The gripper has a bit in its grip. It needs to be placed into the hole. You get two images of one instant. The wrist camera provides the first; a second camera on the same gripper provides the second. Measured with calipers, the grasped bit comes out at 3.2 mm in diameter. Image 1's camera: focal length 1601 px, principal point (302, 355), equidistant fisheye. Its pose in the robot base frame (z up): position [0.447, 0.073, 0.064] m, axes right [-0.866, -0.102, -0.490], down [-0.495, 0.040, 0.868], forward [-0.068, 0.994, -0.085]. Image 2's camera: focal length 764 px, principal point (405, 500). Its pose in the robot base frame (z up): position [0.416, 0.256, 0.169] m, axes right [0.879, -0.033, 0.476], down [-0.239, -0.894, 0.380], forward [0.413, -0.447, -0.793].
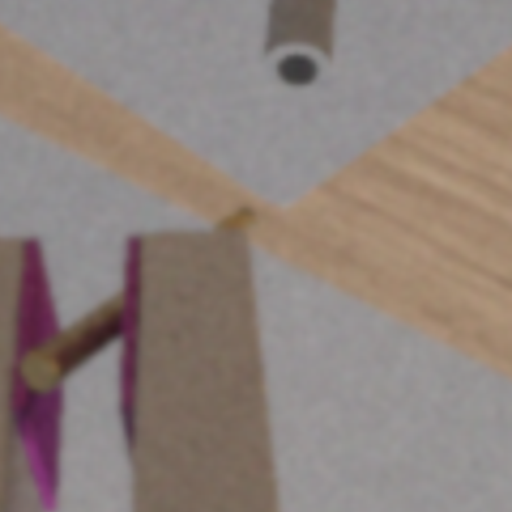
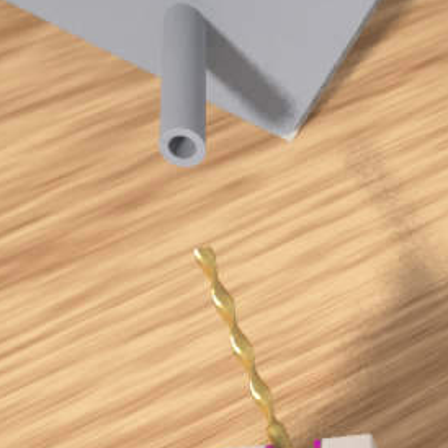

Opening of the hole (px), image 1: (297, 70)
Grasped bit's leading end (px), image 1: (251, 217)
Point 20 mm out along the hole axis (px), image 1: (287, 190)
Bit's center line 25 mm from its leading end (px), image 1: (173, 274)
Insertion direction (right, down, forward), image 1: [0.05, -0.77, 0.64]
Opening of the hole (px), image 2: (182, 147)
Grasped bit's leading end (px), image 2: (202, 249)
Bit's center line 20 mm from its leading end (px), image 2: (249, 365)
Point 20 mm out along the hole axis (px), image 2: (181, 230)
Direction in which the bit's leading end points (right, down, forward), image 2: [-0.36, -0.93, -0.10]
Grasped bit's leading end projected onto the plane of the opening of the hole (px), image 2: (202, 146)
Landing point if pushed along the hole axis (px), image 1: (267, 66)

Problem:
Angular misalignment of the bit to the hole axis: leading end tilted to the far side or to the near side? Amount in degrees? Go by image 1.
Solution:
32.0° to the far side

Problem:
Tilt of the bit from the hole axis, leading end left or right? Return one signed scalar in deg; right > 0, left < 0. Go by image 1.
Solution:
14.4

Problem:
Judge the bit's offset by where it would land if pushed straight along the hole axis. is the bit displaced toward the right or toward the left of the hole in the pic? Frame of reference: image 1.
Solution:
toward the left
